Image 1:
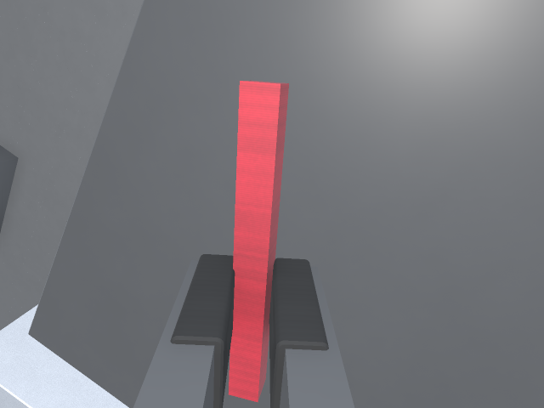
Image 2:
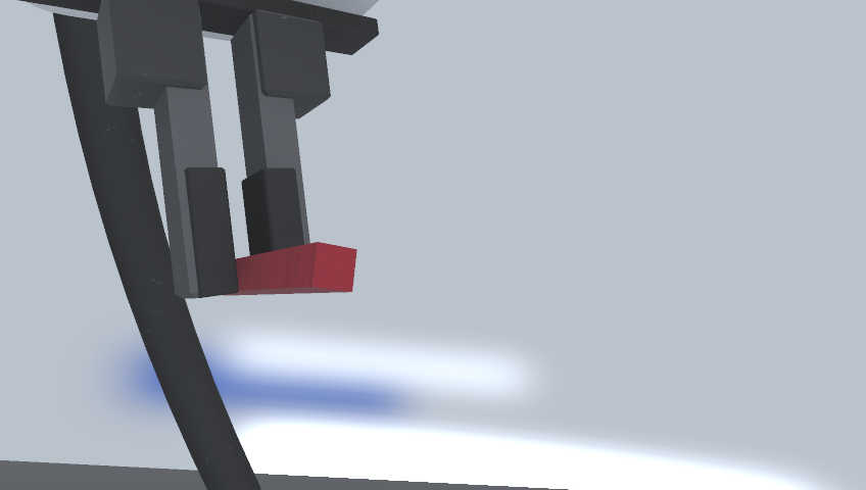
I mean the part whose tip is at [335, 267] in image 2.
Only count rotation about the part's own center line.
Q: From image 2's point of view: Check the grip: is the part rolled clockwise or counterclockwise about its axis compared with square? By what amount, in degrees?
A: Clockwise, 15°
